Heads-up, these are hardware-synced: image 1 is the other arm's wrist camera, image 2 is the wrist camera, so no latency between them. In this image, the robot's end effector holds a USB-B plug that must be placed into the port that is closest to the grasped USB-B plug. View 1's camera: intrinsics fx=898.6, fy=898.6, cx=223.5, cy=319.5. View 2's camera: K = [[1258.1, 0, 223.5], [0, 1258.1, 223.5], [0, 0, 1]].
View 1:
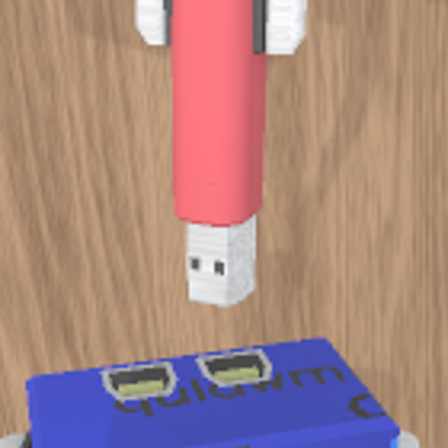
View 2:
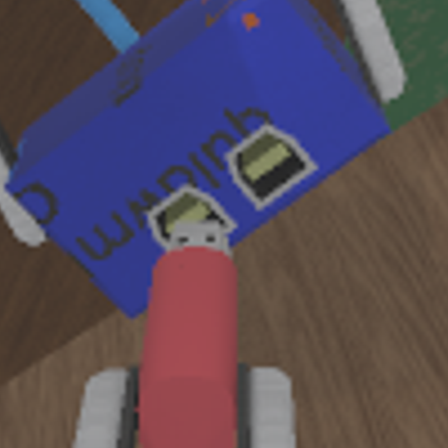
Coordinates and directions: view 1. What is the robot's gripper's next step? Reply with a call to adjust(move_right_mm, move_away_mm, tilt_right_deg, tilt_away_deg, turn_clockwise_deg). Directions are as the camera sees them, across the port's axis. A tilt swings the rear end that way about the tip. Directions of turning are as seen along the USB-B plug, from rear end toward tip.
adjust(2.4, 1.7, -2, 1, -37)
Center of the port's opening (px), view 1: (236, 368)
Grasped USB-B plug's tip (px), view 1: (217, 294)
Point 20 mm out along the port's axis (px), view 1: (233, 238)
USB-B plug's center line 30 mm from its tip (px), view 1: (219, 73)
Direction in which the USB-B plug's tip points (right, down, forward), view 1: [-0.01, 0.90, 0.43]
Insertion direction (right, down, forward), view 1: [0.02, 0.91, 0.42]
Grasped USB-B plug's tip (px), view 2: (198, 245)
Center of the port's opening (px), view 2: (187, 223)
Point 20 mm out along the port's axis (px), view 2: (187, 290)
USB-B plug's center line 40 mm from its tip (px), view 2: (187, 419)
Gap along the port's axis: 12.4 mm
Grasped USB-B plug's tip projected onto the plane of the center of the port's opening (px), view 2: (198, 206)
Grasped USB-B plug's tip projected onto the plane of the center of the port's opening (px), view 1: (220, 374)
